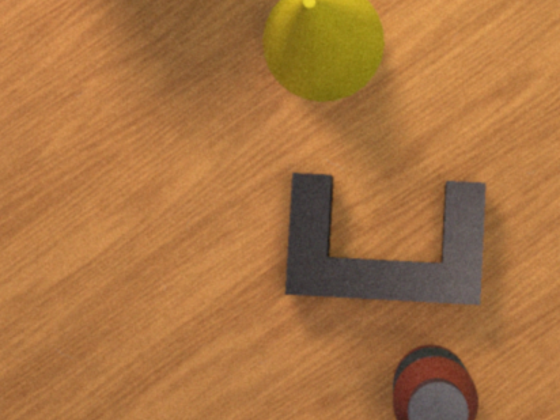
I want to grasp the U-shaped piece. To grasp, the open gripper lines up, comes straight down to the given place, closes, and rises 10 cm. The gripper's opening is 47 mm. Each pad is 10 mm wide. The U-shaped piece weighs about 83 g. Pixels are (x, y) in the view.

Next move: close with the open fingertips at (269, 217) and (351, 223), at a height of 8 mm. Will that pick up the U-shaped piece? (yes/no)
yes
